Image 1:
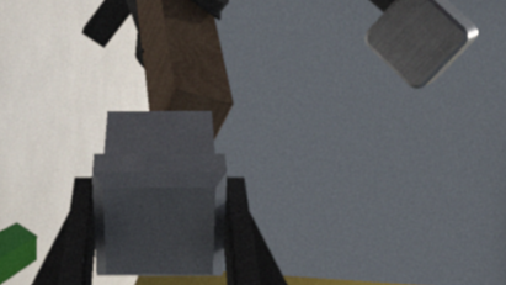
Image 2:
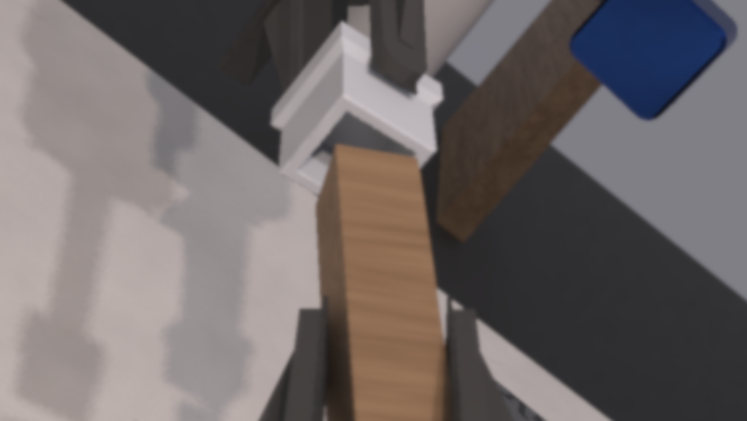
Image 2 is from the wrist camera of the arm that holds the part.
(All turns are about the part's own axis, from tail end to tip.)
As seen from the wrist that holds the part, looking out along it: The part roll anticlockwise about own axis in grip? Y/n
no
